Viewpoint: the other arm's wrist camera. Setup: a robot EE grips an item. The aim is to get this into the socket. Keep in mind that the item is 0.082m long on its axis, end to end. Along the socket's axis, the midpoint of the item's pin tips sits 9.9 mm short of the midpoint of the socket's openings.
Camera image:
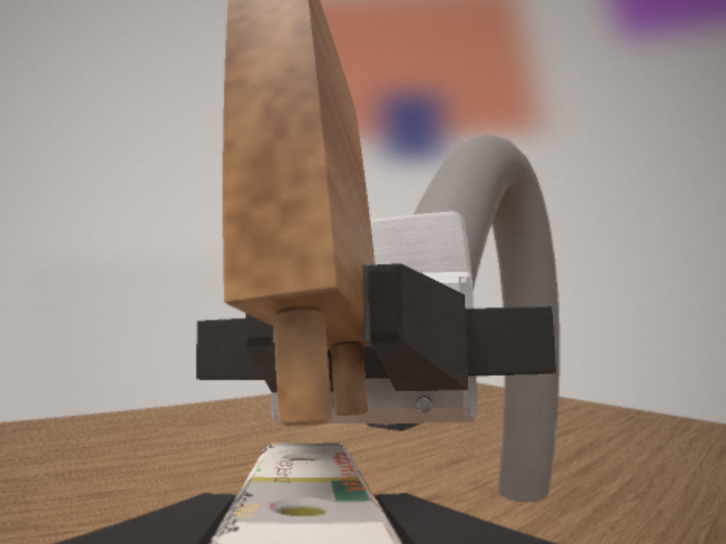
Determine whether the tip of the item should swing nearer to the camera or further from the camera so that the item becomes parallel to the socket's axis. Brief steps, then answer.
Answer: If it were straight, the item would be seen about 85° from end-on
It's seen about 88° from end-on
Its tail end leans 88 - 85 = 3° further from the camera, so its tip points nearer to the camera
So: Further

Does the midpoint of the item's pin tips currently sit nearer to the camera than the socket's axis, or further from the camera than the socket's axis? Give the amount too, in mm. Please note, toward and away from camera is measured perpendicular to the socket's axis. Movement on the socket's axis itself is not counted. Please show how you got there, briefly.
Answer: Tip at (334, 418), socket at (303, 476)
Gap along the axis ≈ 9.9 mm
Pushed straight in, it lands at (333, 473)
Its miss has a component of 2.1 px further from the camera
Scale that way ≈ 1.21 px/mm
Offset = 2.1 / 1.21 = 1.7 mm
So: Further, 1.7 mm

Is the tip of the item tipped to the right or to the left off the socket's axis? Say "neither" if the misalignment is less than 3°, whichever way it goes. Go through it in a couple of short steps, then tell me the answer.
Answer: Tip at (334, 418)
50 mm back along its center line: (314, 162)
If it were straight, that would be at (331, 153)
The difference has a component of 16.6 px to the left
At about 5.1 px/mm, that's 16.6 / 5.1 = 3.3 mm
Its tail end leans asin(3.3 / 50) = 4° that way, so its tip points to the right
So: Right

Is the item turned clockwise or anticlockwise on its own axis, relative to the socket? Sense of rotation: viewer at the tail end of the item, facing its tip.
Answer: Clockwise

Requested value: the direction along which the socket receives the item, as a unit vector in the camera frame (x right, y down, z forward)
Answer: [0.00, 1.00, -0.06]

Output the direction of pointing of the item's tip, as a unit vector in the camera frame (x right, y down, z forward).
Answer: [0.06, 0.99, -0.13]
